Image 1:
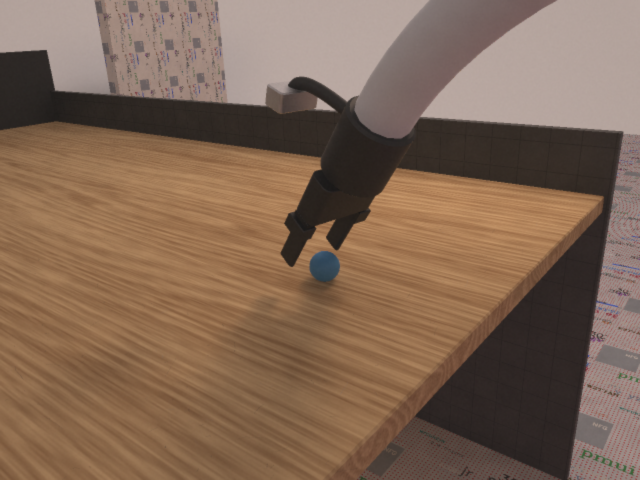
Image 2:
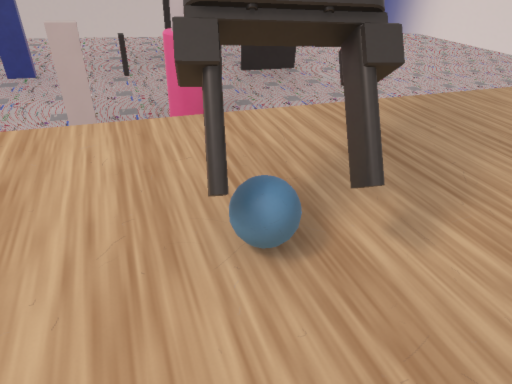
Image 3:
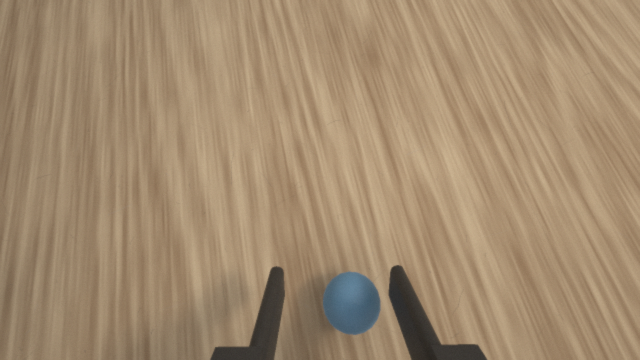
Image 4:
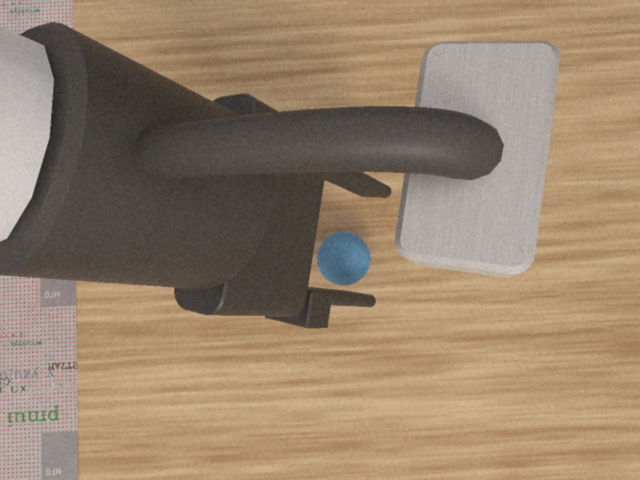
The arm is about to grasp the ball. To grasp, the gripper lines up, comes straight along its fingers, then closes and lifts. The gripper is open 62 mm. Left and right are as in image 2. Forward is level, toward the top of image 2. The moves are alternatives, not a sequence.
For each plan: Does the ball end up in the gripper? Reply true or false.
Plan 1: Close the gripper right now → false
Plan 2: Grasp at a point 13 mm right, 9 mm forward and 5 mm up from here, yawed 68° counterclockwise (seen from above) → false
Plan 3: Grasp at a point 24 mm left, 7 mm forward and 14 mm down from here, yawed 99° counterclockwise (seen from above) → false
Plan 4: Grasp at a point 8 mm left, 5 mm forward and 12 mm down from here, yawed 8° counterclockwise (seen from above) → true
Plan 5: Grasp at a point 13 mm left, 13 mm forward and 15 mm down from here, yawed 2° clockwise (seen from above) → true
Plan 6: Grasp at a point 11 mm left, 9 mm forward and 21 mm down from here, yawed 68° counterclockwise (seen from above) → true
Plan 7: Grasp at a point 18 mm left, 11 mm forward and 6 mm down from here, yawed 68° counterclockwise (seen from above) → false
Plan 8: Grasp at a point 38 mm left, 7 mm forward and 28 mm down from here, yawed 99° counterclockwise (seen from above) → false
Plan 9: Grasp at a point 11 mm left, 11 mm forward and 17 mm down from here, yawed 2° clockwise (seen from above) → true
